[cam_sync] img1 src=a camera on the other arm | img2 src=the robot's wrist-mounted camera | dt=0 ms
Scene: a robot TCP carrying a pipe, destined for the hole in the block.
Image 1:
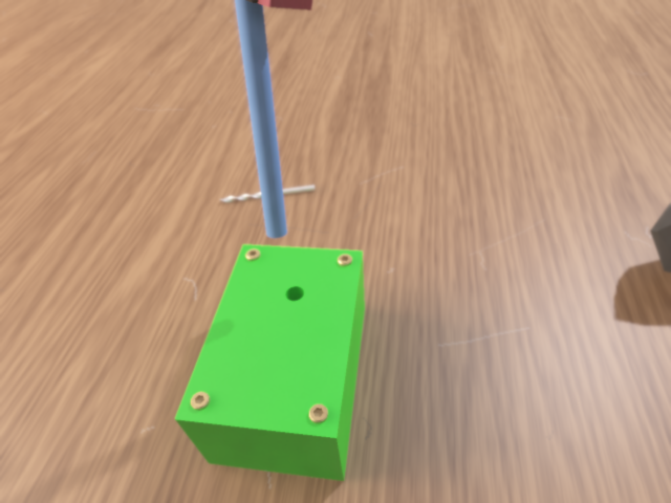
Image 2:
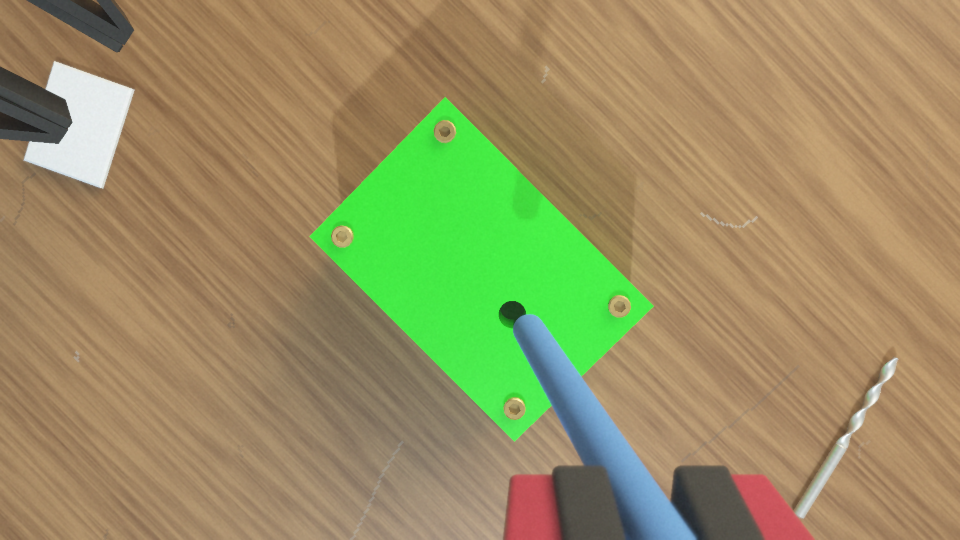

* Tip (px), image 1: (276, 232)
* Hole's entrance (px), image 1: (294, 293)
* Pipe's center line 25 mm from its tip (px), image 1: (266, 150)
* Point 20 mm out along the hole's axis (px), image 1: (285, 251)
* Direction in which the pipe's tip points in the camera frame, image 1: [0.04, 0.84, 0.54]
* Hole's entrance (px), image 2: (512, 314)
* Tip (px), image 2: (528, 329)
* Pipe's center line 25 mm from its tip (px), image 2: (557, 376)
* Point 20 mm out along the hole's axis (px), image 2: (512, 326)
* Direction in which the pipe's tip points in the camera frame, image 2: [-0.12, -0.22, 0.97]
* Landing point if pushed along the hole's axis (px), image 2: (526, 314)
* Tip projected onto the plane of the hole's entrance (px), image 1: (289, 288)
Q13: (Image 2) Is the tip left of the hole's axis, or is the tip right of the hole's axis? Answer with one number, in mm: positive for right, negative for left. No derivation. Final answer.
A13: +3.1
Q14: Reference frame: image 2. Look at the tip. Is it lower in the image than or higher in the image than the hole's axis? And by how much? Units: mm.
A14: 0.1 mm higher
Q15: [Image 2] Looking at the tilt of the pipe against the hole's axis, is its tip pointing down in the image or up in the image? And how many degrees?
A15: 10 degrees up
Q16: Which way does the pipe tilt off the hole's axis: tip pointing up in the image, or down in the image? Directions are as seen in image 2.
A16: Up
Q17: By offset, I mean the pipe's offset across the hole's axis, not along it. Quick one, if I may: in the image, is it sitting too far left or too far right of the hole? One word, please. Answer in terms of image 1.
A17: left
